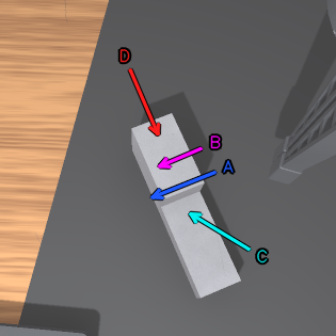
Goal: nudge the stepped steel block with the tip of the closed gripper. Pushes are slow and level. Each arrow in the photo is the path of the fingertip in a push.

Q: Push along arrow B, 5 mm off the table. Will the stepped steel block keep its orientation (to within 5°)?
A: No.
